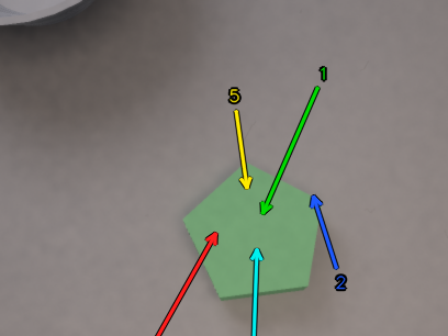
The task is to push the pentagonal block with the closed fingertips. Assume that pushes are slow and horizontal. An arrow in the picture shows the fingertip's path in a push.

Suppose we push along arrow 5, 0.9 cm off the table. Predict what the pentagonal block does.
It slides along with almost no turn.
